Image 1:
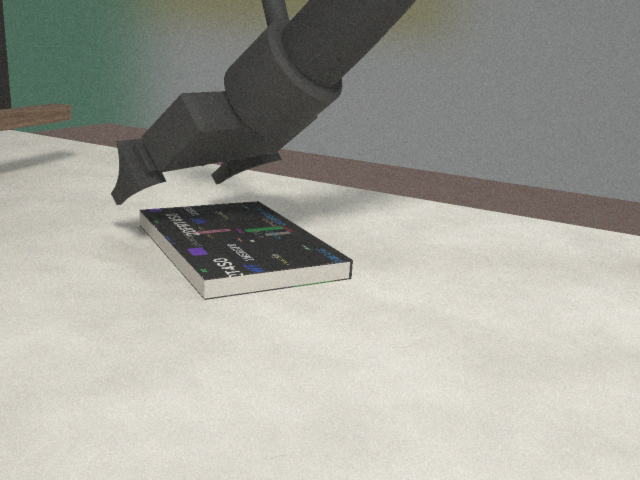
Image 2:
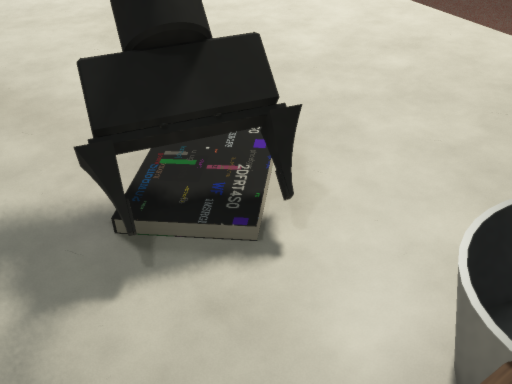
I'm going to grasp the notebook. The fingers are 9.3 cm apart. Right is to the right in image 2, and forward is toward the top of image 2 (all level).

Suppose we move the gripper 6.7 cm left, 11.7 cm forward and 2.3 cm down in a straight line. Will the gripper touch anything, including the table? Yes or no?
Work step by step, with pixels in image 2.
Path of the gripper's tip: (213, 215) to (141, 153)
Height above the table: 2.5 cm to 0.2 cm
After 5.4 cm, a finger hits the notebook at (244, 174).
Answer: Yes
